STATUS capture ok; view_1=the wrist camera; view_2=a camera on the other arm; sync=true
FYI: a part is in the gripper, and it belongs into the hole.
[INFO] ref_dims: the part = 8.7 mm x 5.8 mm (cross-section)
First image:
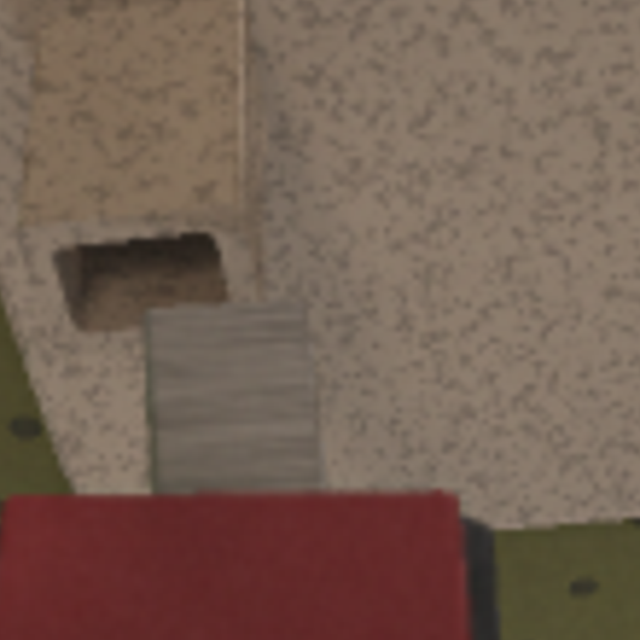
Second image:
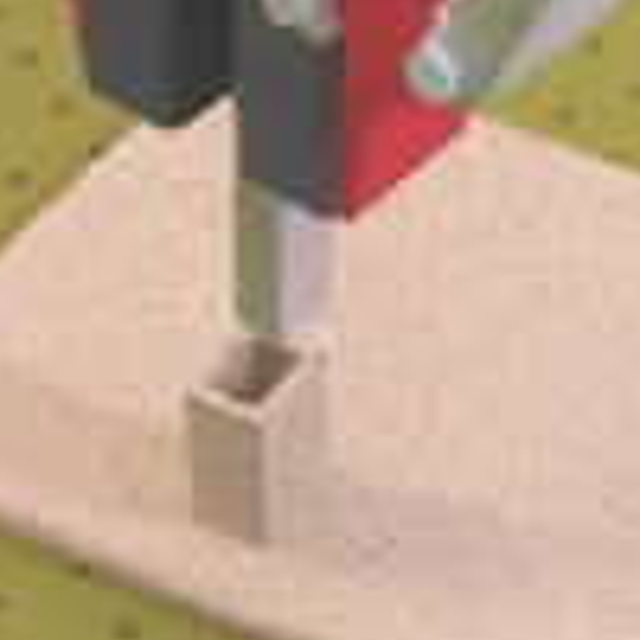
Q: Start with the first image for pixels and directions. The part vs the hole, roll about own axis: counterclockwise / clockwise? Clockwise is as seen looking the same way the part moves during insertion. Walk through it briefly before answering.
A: Across its tip, its midline runs from [145, 351] to [309, 341]
Matched to the hole, that would run from [146, 359] to [308, 333]
So it's rolled about 7° clockwise
So: clockwise
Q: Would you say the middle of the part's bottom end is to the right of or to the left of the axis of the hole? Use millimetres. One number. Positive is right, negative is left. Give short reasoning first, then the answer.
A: Tip at [227, 346], hole at [143, 284]
Gap along the axis ≈ 4.6 mm
Pushed straight in, it lands at [228, 286]
Its miss has a component of 85.4 px right
Scale that way ≈ 18.5 px/mm
Offset = 85.4 / 18.5 = 4.6 mm
So: 4.6
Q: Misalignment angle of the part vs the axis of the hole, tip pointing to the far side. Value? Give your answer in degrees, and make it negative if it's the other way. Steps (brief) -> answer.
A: Tip at [227, 346]
10 mm back along its center line: [238, 488]
If it were straight, that would be at [223, 490]
The difference has a component of 1.7 px to the near side
At about 13.66 px/mm, that's 1.7 / 13.66 = 0.1 mm
Its tail end leans asin(0.1 / 10) = 1° that way, so its tip points to the far side
So: 1
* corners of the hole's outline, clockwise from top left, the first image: [48, 248], [215, 230], [233, 318], [76, 335]
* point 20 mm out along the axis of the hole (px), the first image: [126, 573]
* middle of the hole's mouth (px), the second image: [254, 370]
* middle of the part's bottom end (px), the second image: [283, 310]
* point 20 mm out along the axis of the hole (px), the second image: [243, 208]
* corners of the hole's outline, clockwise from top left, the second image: [252, 333], [305, 354], [256, 408], [202, 387]
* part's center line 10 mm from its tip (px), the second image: [284, 225]
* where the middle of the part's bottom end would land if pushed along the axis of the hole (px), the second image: [286, 346]
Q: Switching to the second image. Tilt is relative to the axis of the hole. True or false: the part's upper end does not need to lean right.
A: true
